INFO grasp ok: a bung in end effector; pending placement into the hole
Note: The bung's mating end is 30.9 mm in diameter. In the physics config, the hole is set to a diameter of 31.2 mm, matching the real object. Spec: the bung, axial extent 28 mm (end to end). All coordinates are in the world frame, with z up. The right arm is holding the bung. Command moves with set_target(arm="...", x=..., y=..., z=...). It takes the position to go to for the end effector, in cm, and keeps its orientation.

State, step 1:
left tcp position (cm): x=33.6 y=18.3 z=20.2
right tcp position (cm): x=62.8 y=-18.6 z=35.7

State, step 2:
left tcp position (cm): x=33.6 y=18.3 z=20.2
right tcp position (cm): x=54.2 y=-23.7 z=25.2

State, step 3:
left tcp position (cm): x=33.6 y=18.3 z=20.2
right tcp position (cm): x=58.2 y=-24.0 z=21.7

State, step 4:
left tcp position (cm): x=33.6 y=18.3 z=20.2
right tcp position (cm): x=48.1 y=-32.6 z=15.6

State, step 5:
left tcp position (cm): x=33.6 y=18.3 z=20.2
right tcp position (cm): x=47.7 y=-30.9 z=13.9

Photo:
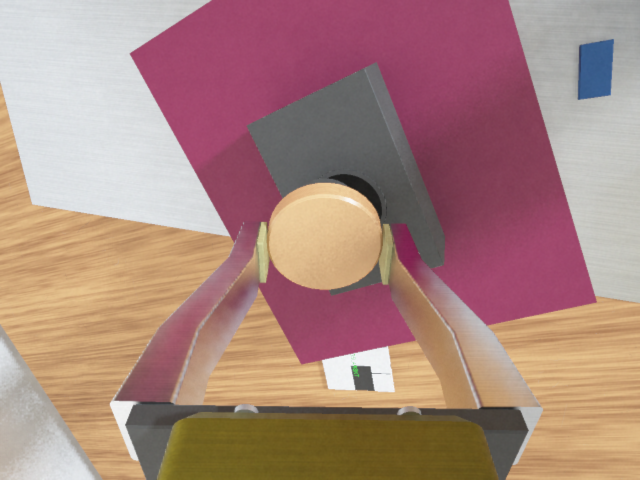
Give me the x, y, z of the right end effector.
x=47.7 y=-30.9 z=13.9
